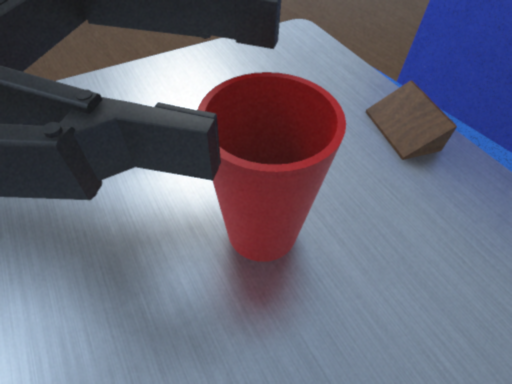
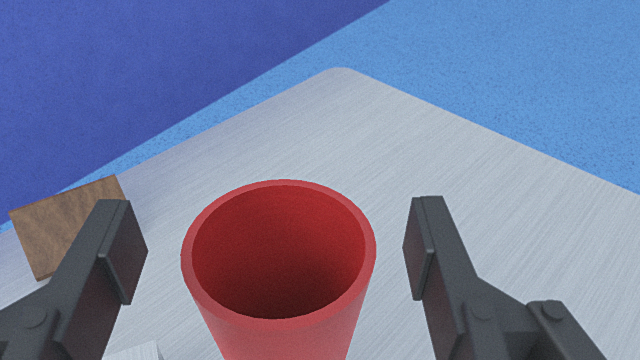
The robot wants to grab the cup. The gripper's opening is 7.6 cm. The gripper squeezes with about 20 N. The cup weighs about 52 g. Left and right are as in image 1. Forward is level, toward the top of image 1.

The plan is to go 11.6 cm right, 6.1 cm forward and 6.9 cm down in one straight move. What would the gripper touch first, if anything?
The cup
